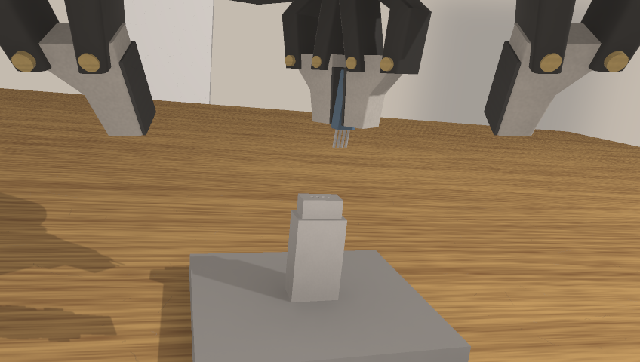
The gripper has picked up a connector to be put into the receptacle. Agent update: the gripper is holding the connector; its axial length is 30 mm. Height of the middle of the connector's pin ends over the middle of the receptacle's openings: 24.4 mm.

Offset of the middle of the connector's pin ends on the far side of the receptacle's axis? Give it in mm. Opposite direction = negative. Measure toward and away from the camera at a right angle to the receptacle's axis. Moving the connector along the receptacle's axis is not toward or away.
-10.5

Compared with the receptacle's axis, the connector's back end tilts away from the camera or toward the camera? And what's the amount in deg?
0.7° away

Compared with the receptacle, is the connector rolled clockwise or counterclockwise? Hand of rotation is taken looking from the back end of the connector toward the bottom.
Counterclockwise

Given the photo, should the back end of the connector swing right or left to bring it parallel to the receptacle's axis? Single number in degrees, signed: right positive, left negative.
-4.4

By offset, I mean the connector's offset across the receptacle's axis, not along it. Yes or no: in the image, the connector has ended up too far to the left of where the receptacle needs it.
No
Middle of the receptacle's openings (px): [320, 197]
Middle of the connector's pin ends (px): [339, 147]
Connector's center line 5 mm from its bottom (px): [341, 135]
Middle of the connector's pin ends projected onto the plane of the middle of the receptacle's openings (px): [333, 205]
